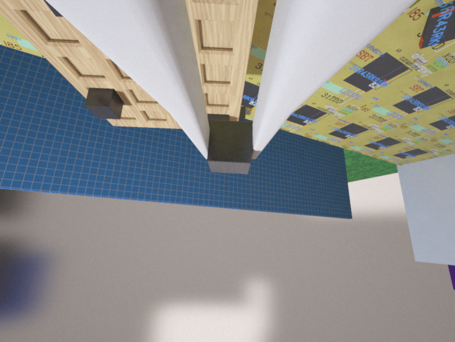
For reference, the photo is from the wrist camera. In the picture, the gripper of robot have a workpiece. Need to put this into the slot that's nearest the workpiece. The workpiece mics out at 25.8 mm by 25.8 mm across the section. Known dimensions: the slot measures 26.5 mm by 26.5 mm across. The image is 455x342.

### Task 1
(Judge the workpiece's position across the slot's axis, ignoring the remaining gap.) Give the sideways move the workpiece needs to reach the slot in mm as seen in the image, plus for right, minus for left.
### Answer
-13.4 mm
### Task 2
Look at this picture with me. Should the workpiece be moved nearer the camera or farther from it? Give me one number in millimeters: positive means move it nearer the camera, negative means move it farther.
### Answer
-1.7 mm
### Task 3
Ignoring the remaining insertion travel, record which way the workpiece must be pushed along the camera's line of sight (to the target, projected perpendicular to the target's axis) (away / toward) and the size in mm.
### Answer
Away, 1.7 mm
